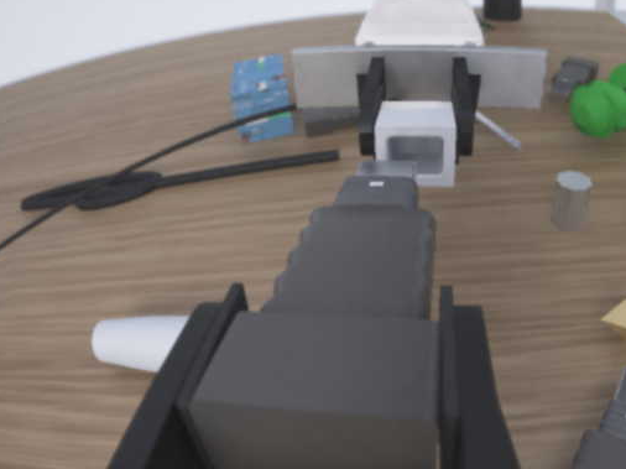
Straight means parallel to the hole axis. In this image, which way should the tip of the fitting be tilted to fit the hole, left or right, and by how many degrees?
Left, 3 degrees
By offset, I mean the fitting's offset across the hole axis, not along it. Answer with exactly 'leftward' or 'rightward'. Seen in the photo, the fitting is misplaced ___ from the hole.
leftward
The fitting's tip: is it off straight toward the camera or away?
Away, by 2°.
